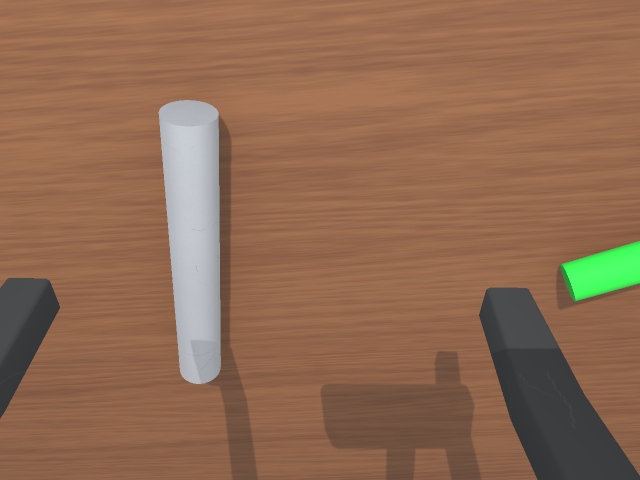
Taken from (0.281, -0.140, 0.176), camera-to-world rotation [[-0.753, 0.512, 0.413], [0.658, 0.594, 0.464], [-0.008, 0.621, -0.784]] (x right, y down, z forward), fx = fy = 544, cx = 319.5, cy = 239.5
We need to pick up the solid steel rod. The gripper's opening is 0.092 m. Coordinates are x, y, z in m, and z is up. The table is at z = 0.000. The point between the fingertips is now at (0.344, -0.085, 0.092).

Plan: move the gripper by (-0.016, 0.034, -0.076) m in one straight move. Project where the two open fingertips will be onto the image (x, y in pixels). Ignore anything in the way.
(255, 171) and (525, 177)

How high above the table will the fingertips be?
0.016 m

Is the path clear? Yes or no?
Yes

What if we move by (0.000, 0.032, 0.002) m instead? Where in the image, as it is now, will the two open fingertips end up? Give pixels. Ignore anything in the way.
(171, 373) and (554, 381)

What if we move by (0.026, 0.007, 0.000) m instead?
(19, 361) and (401, 368)

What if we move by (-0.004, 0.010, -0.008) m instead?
(118, 284) and (513, 292)
